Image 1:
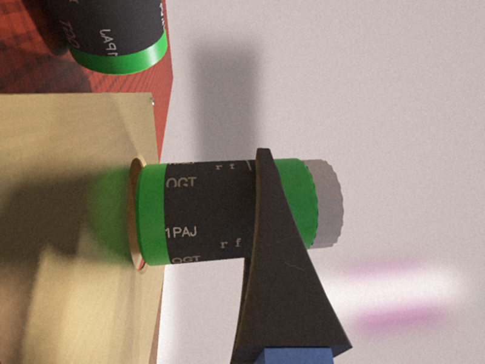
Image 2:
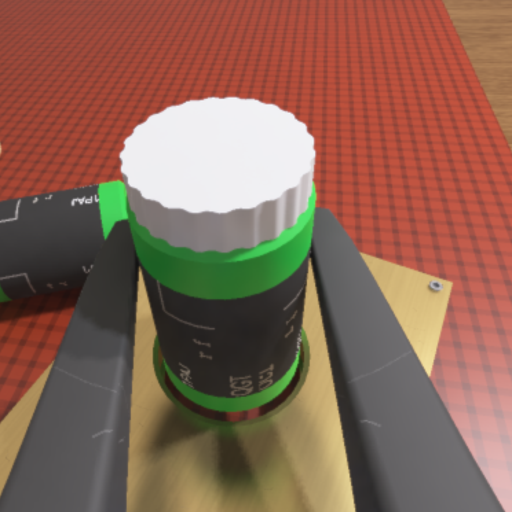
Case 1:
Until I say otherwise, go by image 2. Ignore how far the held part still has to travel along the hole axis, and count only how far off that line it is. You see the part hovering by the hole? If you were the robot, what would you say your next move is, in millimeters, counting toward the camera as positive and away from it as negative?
-1.2 mm
